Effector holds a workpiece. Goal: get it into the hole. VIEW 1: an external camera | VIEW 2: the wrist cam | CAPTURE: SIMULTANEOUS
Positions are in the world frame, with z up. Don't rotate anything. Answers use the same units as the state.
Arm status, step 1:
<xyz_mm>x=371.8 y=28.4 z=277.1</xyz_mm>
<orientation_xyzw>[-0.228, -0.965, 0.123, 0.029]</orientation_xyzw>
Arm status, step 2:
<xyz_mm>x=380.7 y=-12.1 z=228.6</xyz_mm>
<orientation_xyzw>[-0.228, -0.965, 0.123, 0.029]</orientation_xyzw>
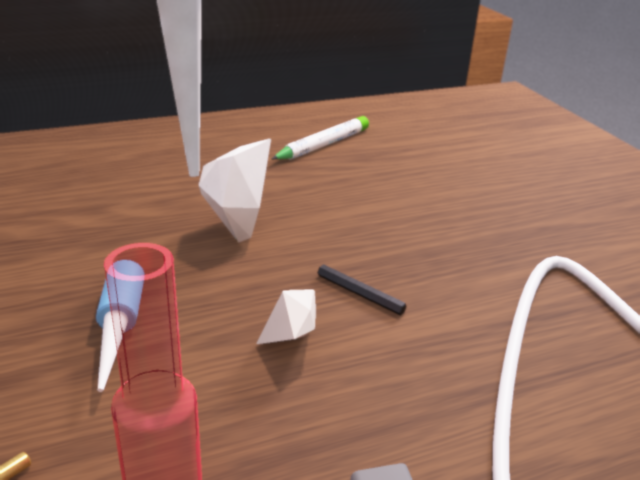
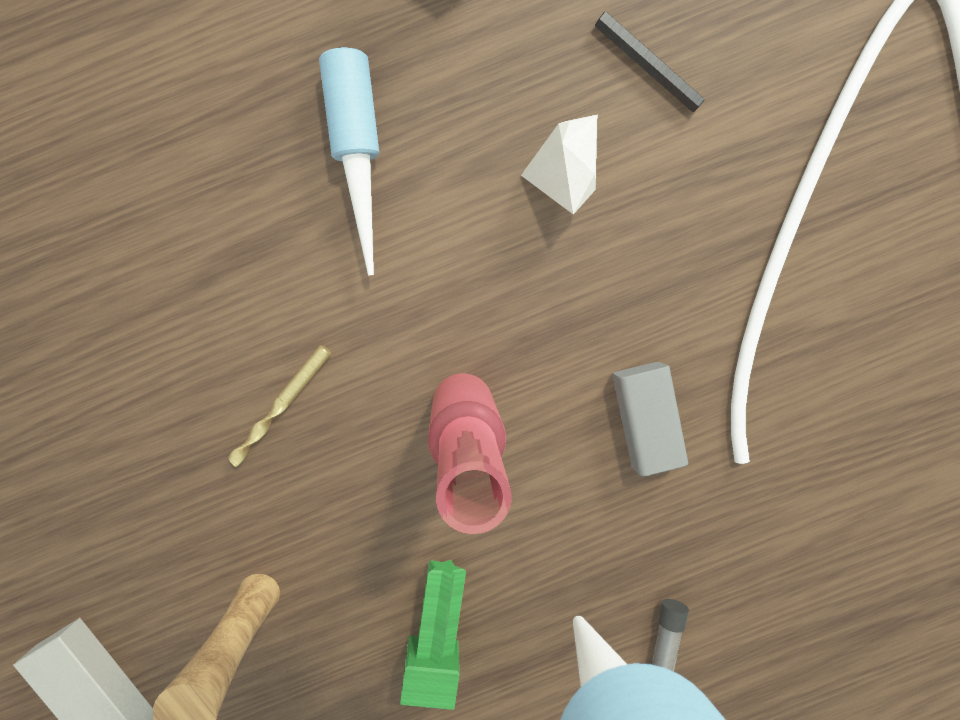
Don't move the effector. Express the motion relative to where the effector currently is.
x=0.0 y=0.0 z=0.0
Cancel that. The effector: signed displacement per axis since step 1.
x=8.9 y=-40.5 z=-48.5
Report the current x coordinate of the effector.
380.7 mm
